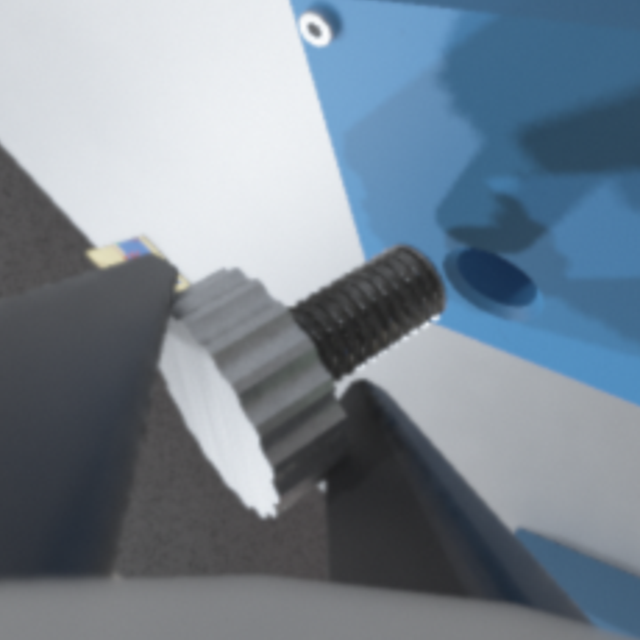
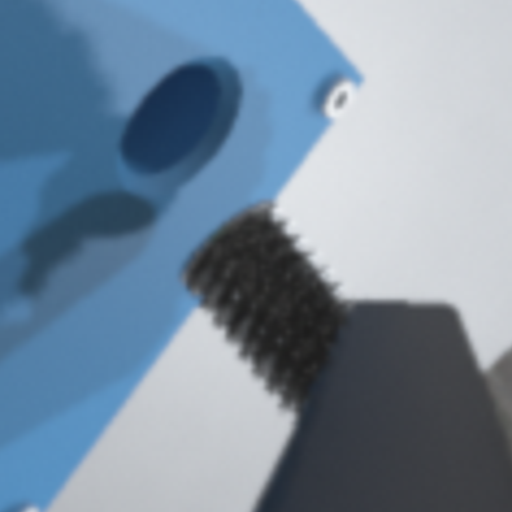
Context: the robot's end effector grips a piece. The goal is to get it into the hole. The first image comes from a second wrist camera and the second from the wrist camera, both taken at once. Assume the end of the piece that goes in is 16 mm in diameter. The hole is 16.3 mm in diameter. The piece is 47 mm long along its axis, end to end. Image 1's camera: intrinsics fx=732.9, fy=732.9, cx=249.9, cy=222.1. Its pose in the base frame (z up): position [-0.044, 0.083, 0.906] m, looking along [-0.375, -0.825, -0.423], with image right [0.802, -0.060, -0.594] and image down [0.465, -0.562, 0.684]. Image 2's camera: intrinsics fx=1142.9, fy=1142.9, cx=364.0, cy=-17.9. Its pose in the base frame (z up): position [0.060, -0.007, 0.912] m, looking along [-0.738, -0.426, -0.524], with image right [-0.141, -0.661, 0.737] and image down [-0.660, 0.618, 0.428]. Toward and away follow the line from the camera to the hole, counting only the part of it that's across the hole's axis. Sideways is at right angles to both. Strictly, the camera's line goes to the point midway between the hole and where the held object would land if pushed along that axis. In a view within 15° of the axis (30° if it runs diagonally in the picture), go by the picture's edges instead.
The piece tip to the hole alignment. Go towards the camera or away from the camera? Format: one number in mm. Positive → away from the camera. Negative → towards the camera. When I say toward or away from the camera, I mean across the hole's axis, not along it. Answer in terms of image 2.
-9.6
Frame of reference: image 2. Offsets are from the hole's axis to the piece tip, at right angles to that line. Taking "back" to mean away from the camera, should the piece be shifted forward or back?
forward
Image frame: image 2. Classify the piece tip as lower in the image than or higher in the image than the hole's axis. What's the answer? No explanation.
Lower
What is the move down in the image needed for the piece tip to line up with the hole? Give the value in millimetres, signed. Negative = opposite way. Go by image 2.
-7.5
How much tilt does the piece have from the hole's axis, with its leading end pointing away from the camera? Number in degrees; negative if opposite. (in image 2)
-15.7
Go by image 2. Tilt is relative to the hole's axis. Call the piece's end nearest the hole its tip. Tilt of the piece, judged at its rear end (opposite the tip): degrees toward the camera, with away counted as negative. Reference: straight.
-15.7°
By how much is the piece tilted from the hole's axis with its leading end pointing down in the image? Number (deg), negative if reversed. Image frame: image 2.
-12.3
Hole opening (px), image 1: (491, 285)
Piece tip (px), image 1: (418, 279)
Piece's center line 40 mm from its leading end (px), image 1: (242, 388)
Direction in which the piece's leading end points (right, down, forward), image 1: [0.82, -0.42, 0.39]
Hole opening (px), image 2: (182, 127)
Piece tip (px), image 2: (226, 238)
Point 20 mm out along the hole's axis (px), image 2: (294, 212)
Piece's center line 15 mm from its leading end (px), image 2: (300, 332)
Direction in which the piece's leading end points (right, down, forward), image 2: [-0.65, -0.69, 0.32]
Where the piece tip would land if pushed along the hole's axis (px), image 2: (178, 199)
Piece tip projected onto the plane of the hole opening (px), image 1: (442, 244)
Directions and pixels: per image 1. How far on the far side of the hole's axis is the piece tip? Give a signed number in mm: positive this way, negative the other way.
-3.3
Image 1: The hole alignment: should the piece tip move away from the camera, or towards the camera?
Away
